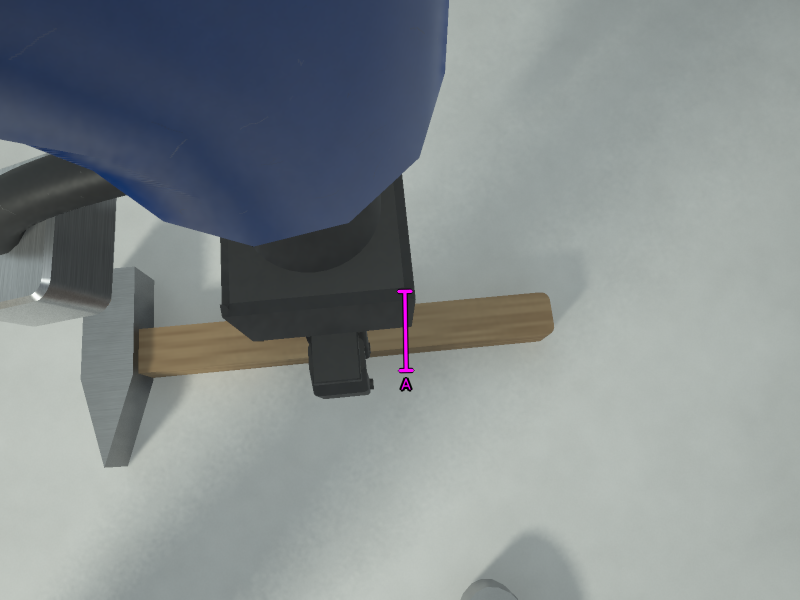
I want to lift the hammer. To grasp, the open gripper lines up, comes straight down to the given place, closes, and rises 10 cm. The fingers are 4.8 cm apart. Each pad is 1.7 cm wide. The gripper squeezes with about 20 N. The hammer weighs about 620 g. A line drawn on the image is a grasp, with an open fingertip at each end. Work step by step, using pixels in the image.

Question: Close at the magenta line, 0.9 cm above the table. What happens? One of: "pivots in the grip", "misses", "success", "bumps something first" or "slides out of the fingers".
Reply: Open fingertips: (404, 291) and (406, 370)
Way in: clear.
The fingers overlap it by 1.2 cm from their tips.
Width at the pads: 2.6 cm
Once gripped, the pads press on it about 5° from head-on.
Weight: about 620 g
Center of mass: (148, 347), 15.0 cm horizontally from the middle of where it's gripped
That's more twist than the pads can resist.
Answer: pivots in the grip
